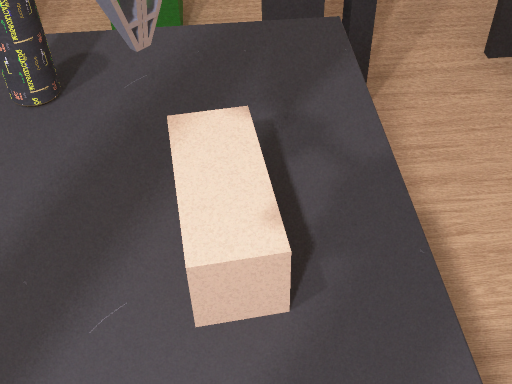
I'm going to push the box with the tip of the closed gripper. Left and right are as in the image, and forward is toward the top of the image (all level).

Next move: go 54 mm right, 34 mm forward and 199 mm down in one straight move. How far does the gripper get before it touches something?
About 169 mm
